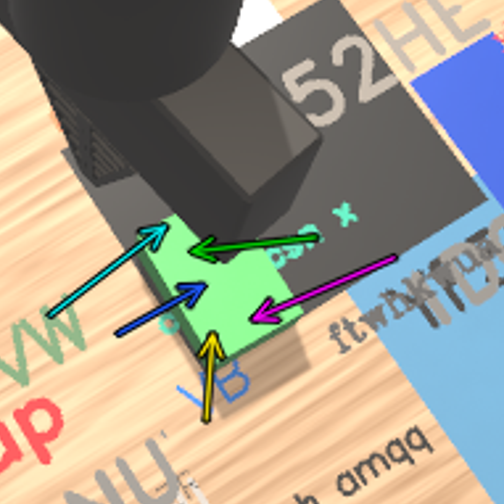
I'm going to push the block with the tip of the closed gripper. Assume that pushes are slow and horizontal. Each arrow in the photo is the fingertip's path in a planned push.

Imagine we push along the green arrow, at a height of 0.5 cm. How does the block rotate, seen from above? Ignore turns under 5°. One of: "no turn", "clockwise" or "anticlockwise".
anticlockwise

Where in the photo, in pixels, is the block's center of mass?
(216, 280)

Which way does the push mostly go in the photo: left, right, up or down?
left
